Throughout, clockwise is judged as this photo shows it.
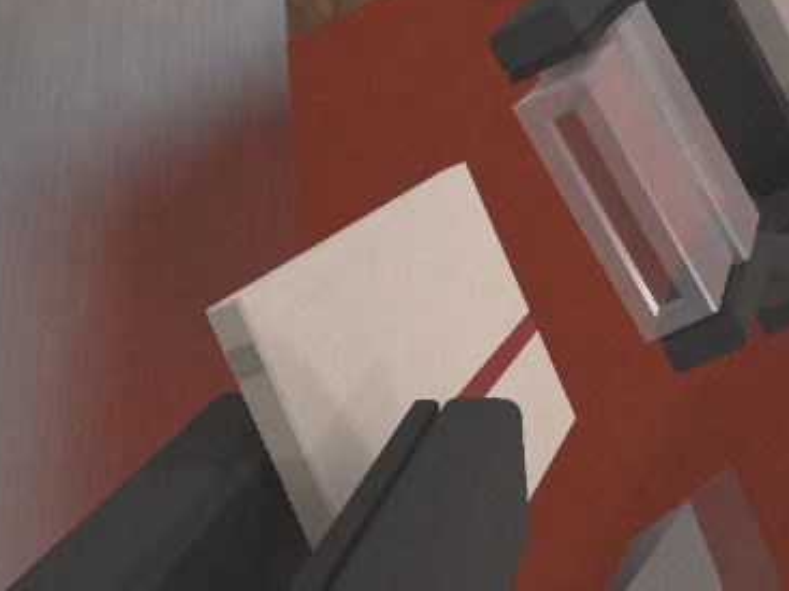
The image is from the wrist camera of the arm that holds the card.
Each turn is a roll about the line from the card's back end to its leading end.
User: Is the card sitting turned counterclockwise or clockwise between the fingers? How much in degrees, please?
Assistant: counterclockwise, 23°
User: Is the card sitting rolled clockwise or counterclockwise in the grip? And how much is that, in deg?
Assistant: counterclockwise, 23°
